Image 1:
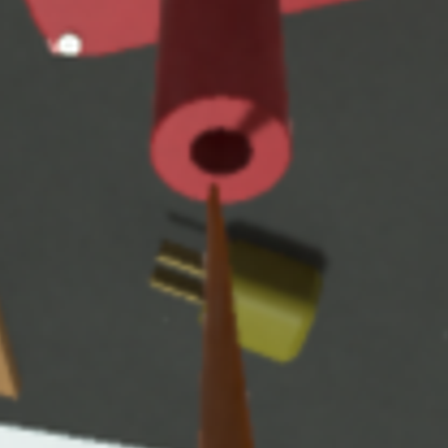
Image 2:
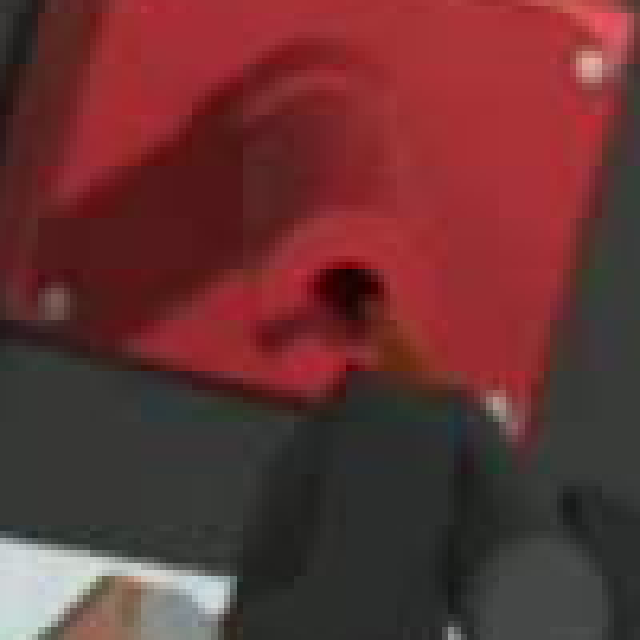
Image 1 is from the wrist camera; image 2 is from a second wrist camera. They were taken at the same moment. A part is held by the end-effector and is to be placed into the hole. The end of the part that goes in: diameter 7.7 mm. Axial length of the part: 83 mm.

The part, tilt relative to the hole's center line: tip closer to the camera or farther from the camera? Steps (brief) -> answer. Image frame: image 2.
Tip at (370, 304)
50 mm back along its center line: (449, 455)
If it were straight, that would be at (419, 560)
The difference has a component of 90.8 px closer to the camera
At about 12.25 px/mm, that's 90.8 / 12.25 = 7.4 mm
Its rear end leans asin(7.4 / 50) = 9° that way, so its tip points farther from the camera
Answer: farther
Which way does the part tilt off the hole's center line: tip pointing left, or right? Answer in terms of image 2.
left
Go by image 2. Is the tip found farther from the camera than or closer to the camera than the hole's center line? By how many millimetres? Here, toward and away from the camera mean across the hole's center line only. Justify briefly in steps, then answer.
Image 2: tip at (370, 304), hole at (345, 305)
Image 1: tip at (213, 186), hole at (221, 152)
Let g be the gap along the axis, d the offset away from image 2's camera, and s the offset to the right in image 2
s ≈ 2.7 mm
In image 2 it looks 0.4 mm out along the axis: 0.39 g + 0.92 d - 0.01 s = 0.4
In image 1 it looks 5.0 mm out along the axis: 0.66 g - 0.57 d + 0.49 s = 5.0
Solving: g = 4.4 mm, d = -1.4 mm
Answer: closer, 1.4 mm
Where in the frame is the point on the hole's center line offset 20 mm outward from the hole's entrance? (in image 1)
(221, 252)
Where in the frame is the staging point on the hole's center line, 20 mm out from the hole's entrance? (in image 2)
(358, 388)
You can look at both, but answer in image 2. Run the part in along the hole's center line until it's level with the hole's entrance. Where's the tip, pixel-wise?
(367, 288)
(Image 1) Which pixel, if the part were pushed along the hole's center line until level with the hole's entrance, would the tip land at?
(213, 166)
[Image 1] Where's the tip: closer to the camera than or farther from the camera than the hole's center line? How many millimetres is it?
farther, 2.8 mm
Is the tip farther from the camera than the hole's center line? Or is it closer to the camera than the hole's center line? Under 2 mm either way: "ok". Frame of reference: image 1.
farther
